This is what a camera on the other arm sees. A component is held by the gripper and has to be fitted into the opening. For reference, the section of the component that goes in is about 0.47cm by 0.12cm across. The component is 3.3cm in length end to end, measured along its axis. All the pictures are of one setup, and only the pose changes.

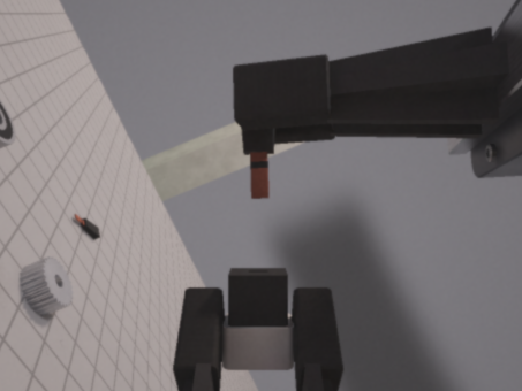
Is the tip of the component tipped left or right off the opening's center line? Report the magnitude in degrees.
Right, 2°
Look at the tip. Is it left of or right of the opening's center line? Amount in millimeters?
Right, 1 mm
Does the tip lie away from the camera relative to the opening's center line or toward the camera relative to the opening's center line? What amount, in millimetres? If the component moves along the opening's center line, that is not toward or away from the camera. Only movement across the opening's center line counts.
Toward, 3 mm
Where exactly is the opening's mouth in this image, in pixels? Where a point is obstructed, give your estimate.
x=258, y=271
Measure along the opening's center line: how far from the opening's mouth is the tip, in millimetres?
20 mm

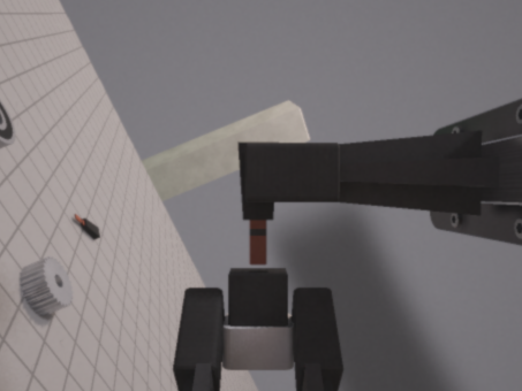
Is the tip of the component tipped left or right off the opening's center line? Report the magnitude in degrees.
0°
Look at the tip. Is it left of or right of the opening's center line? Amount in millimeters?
0 mm
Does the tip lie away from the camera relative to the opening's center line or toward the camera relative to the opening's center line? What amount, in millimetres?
0 mm
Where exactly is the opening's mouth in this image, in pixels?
x=258, y=271
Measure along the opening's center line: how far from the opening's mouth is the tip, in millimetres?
2 mm

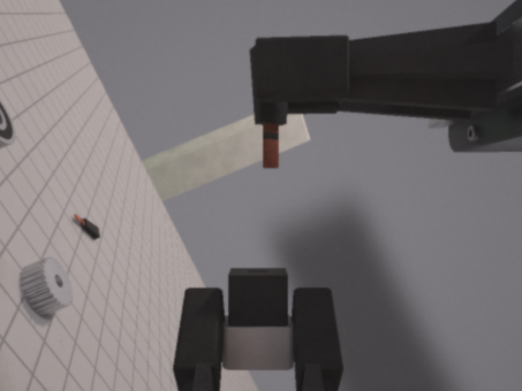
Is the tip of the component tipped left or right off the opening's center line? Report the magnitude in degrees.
0°
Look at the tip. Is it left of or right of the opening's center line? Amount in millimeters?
Right, 3 mm
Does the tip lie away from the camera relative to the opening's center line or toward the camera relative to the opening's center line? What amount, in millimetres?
Away, 4 mm
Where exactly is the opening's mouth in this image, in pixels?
x=258, y=271
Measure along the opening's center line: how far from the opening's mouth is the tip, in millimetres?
28 mm

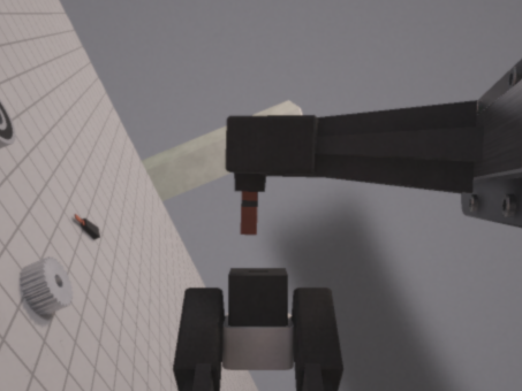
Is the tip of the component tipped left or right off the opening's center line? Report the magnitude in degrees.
Left, 2°
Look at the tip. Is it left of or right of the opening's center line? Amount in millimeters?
Left, 3 mm
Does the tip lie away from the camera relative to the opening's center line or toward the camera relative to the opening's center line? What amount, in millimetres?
Away, 6 mm
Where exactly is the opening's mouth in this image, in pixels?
x=258, y=271
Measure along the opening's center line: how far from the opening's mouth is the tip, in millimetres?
9 mm

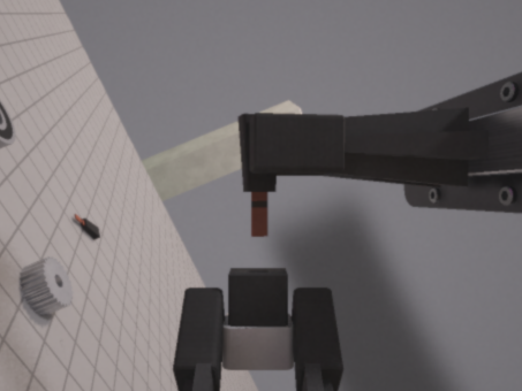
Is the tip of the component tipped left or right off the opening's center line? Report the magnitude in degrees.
0°
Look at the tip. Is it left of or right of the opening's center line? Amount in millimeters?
0 mm
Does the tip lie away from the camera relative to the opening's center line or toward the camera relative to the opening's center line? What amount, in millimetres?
Away, 1 mm
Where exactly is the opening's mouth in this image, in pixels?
x=258, y=271
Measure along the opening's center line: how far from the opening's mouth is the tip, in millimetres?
9 mm

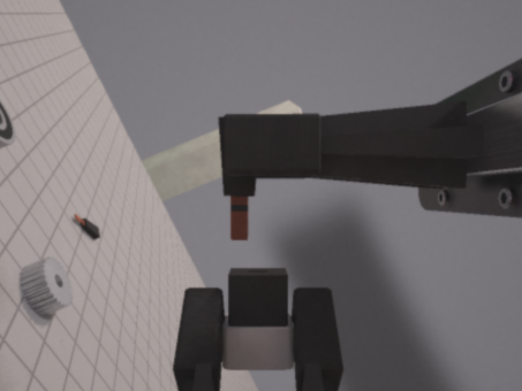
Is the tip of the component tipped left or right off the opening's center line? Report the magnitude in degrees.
0°
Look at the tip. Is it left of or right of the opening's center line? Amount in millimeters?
Left, 5 mm
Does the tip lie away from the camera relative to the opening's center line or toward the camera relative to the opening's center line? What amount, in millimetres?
Away, 1 mm
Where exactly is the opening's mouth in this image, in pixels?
x=258, y=271
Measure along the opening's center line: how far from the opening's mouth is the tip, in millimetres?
8 mm

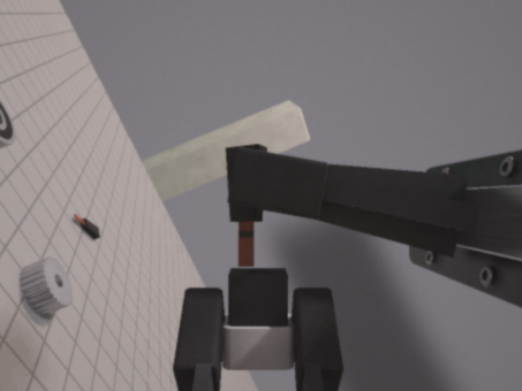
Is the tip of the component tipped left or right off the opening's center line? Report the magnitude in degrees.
0°
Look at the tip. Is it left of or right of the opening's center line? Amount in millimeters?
Left, 3 mm
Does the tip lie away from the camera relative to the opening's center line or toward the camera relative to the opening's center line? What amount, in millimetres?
0 mm
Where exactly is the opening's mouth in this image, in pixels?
x=258, y=271
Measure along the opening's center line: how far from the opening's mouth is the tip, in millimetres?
1 mm

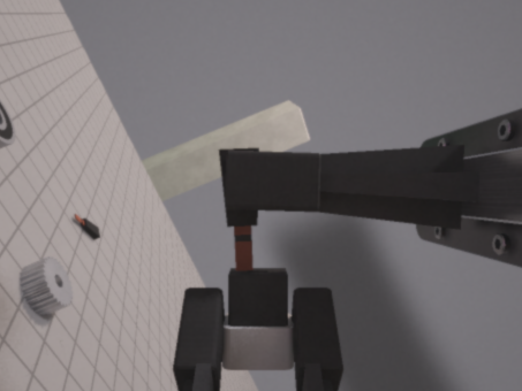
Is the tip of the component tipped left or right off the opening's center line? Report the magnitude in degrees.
Right, 2°
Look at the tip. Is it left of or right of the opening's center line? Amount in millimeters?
Left, 4 mm
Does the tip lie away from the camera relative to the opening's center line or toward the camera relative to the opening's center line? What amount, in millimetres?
0 mm
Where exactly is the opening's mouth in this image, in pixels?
x=258, y=271
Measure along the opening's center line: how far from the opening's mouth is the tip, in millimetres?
0 mm
